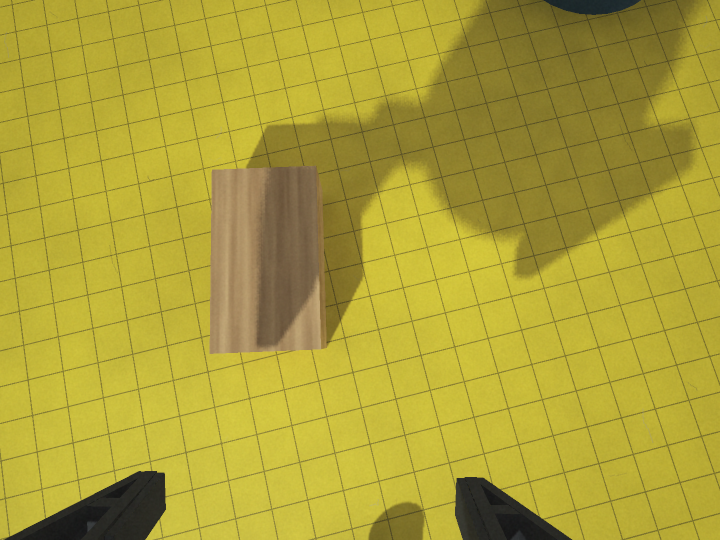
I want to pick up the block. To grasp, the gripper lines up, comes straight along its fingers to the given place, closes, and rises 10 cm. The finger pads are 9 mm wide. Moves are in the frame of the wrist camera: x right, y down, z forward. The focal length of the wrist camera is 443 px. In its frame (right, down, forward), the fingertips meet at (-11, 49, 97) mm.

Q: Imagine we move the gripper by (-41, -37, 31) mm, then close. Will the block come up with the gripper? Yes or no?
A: No

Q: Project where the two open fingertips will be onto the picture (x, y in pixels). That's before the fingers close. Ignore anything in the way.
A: (72, 309) and (290, 313)

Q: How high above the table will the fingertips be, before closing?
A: 31 mm

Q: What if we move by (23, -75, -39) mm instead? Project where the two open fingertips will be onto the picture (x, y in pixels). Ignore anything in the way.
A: (208, 65) and (694, 72)

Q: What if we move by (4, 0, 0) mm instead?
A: (184, 490) and (473, 495)
